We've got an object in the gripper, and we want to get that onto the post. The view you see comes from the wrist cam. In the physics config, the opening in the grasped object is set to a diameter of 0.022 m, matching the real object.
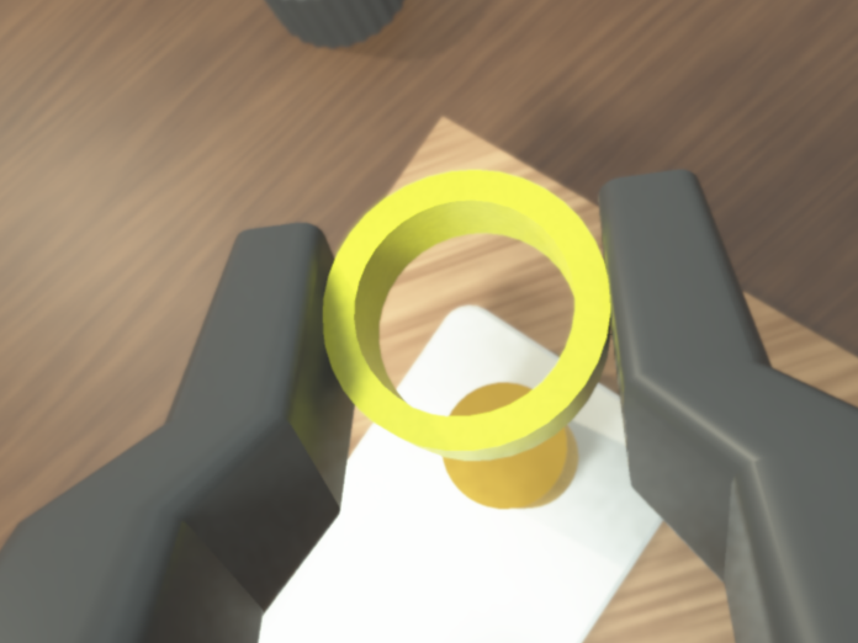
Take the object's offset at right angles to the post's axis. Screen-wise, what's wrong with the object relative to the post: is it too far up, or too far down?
It's too far up on the screen.
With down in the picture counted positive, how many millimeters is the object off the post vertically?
-9.4 mm
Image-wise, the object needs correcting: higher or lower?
Lower
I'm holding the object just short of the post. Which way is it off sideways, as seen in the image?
Right.
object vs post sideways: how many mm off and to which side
3.8 mm, right
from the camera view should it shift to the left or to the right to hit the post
to the left
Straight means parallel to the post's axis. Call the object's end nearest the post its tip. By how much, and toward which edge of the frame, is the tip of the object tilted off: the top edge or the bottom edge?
3° toward the bottom edge
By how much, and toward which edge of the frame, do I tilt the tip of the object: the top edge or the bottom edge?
3° toward the top edge
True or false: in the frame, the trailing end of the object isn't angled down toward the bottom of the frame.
True
